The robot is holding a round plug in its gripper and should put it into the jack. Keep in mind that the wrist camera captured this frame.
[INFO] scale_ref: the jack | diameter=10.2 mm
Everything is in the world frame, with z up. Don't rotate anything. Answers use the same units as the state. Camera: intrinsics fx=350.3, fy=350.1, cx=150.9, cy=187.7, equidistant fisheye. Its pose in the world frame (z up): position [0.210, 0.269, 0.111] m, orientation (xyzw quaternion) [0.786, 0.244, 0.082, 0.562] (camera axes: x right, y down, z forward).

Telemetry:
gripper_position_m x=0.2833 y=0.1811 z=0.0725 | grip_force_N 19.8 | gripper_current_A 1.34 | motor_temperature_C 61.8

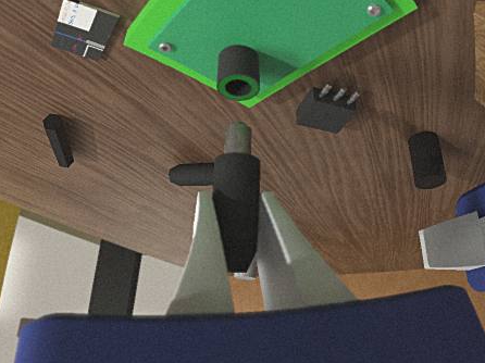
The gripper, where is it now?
x=0.2833 y=0.1811 z=0.0725
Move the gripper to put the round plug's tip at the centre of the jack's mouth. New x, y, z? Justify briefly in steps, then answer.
Now at x=0.2833 y=0.1811 z=0.0725
Move by x=-0.0035 y=0.0033 z=-0.0140
x: 0.2833 - 0.0035 = 0.2798
y: 0.1811 + 0.0033 = 0.1844
z: 0.0725 - 0.0140 = 0.0585
Answer: x=0.2798 y=0.1844 z=0.0585
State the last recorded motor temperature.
61.8 C
